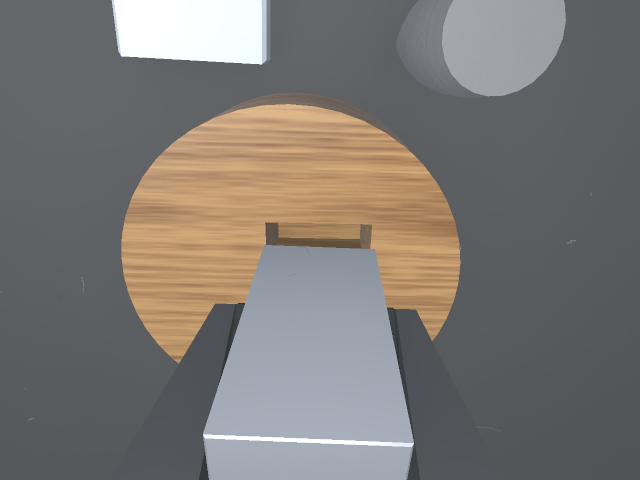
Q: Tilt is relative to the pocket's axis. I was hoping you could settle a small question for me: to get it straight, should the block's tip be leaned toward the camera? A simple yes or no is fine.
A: No
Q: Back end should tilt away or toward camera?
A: toward
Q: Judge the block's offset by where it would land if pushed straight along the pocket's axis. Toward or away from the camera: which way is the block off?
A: Away from the camera
